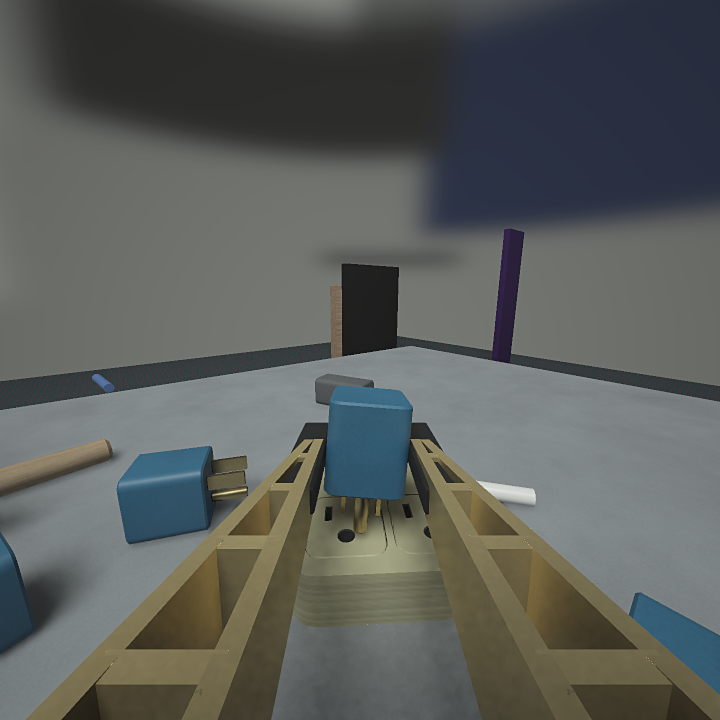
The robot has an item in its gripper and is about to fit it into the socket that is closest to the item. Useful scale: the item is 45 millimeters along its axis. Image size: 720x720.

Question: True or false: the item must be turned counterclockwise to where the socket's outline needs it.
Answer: True
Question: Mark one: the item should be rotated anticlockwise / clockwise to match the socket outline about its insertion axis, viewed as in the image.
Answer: anticlockwise
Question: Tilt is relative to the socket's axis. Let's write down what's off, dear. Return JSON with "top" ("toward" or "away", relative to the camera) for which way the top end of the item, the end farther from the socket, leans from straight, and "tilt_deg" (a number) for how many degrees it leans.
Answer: {"top": "away", "tilt_deg": 7}
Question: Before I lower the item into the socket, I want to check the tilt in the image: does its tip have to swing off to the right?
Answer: Yes
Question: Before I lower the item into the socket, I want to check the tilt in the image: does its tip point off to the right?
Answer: No
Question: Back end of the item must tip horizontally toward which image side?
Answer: Left
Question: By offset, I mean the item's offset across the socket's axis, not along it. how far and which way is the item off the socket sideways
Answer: 5 mm right
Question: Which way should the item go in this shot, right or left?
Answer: It should go left.
